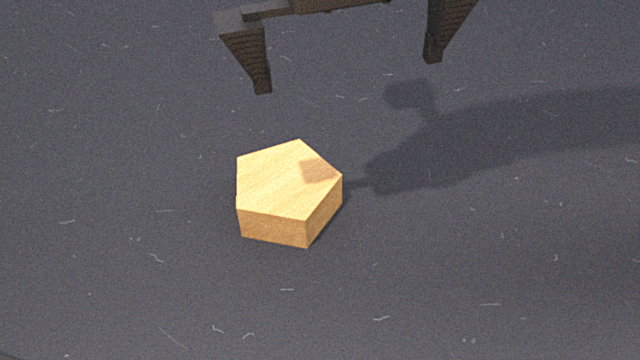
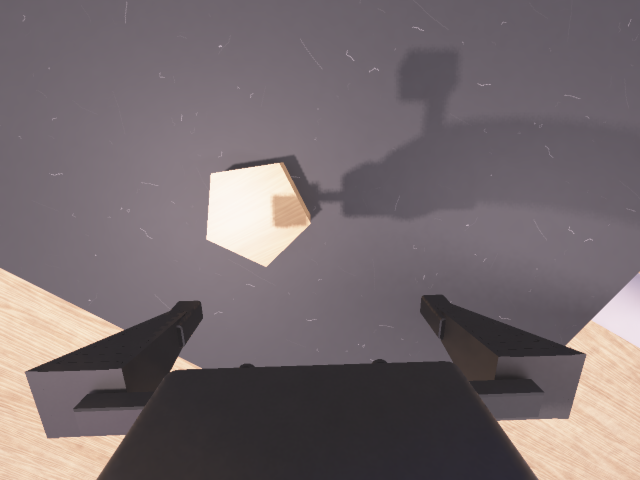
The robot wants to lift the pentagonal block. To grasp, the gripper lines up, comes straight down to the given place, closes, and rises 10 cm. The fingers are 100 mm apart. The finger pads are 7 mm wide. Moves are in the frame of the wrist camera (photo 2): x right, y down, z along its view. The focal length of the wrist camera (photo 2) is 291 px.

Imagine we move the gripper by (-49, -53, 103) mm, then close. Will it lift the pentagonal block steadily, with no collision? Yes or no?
Yes

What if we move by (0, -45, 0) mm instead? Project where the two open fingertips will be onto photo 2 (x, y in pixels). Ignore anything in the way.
(202, 209) and (420, 206)

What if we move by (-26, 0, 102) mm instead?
(221, 279) and (345, 276)
